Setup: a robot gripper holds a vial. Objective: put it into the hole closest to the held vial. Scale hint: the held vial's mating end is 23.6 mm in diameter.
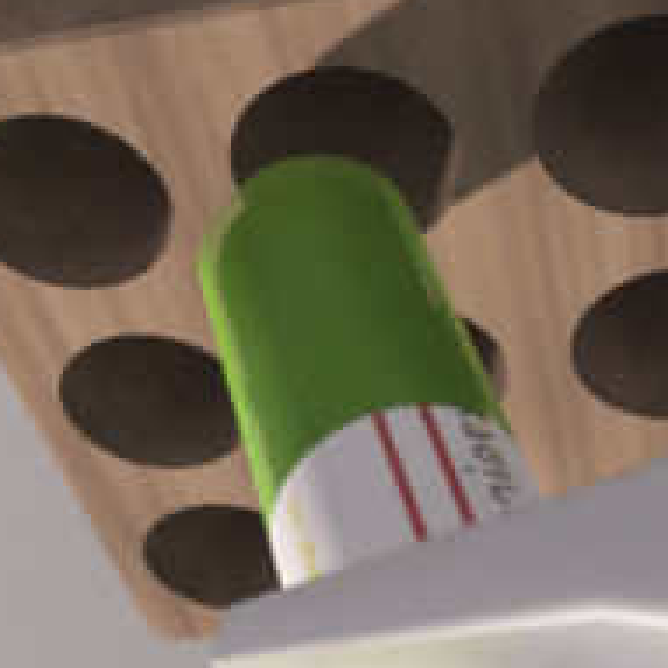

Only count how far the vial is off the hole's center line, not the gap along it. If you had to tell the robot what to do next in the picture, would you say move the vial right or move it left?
I'd say move it right.
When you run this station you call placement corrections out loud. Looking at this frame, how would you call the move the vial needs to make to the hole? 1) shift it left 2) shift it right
2
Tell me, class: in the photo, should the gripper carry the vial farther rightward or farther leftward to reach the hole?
It should carry it farther rightward.
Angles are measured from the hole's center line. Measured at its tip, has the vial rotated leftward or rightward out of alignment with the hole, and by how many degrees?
Leftward, 15°
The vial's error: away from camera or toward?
Away from the camera.
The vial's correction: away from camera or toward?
Toward the camera.
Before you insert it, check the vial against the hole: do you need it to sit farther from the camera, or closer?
Closer
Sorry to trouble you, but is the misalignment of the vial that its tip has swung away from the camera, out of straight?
Yes
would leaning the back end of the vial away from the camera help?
yes
